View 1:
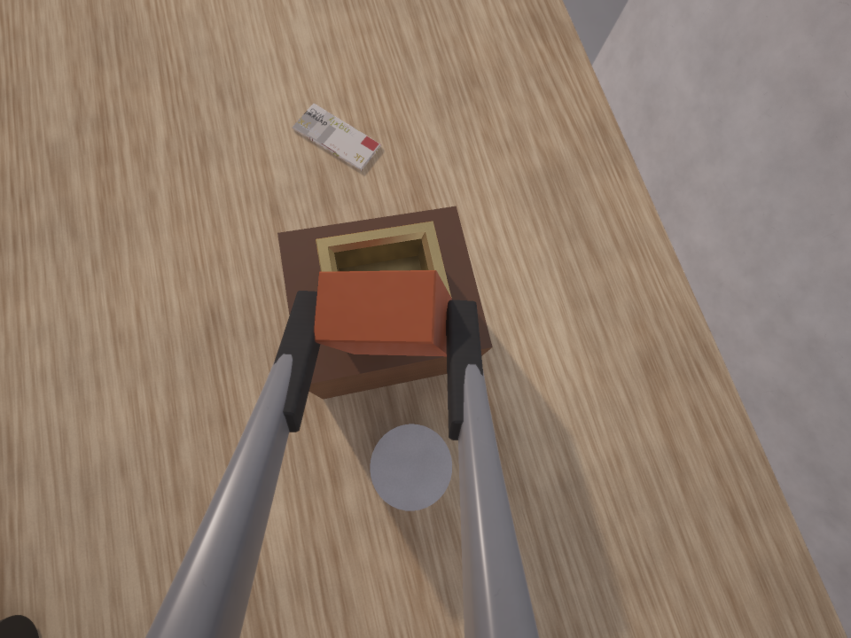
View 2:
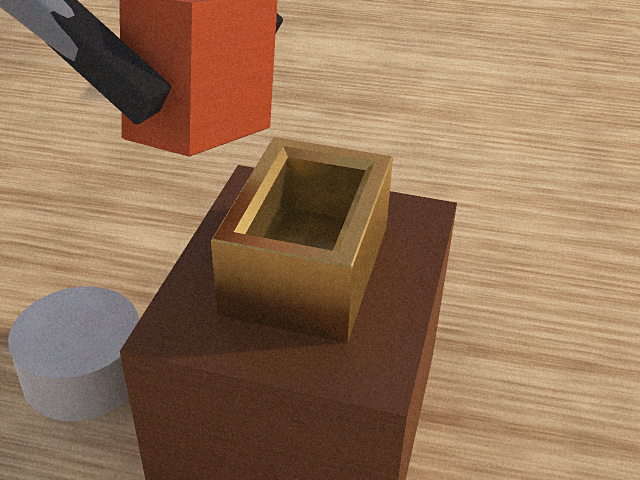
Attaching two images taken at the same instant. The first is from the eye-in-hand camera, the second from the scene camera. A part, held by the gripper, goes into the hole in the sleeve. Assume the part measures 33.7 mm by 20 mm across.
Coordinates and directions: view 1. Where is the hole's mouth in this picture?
[383, 268]

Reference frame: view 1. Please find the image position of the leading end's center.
[402, 326]

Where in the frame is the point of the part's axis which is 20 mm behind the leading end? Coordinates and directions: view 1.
[387, 315]

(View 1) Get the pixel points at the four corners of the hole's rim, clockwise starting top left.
[333, 250], [421, 236], [433, 286], [342, 302]

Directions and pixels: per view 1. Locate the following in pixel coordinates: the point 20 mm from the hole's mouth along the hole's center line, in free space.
[383, 247]

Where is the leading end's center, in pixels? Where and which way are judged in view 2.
[199, 133]

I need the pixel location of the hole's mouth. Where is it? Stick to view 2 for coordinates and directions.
[308, 194]

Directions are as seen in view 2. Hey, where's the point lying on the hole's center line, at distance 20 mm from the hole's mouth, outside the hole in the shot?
[309, 126]

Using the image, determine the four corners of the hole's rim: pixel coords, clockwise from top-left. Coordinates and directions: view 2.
[287, 150], [366, 163], [332, 245], [244, 228]

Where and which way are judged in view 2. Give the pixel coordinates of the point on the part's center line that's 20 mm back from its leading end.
[201, 52]

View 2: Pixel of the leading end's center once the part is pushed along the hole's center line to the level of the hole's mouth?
[203, 179]

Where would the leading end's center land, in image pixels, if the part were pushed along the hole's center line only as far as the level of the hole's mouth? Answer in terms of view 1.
[401, 335]

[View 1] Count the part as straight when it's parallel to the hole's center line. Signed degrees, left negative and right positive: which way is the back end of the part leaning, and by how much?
-16°

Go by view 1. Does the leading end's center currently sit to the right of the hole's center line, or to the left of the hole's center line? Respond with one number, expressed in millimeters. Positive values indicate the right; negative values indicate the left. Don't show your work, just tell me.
+8.2

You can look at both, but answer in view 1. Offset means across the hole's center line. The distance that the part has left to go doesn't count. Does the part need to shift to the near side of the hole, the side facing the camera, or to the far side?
far

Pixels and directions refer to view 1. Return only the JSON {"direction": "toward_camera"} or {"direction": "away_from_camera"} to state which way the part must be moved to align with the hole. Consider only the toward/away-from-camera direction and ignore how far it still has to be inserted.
{"direction": "away_from_camera"}

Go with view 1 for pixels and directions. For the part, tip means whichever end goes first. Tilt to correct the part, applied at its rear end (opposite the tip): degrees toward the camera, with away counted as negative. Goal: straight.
-5°

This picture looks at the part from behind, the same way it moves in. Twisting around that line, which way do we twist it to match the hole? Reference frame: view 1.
Counterclockwise.
